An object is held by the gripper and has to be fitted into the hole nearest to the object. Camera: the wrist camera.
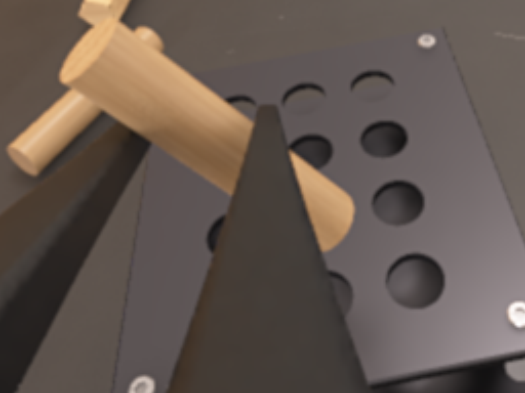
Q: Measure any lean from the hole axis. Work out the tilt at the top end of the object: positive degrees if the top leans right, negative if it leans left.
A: -30°
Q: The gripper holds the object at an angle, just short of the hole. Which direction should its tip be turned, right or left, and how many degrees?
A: Left, 30 degrees
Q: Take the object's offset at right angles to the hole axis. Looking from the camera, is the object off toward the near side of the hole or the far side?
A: Far side
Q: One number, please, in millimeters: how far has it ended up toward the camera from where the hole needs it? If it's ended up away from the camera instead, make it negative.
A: -0.7 mm
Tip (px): (329, 220)
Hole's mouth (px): (323, 298)
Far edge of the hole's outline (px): (317, 271)
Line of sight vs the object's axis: 50 degrees
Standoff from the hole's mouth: 19.6 mm
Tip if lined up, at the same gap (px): (305, 232)
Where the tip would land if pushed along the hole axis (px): (344, 287)
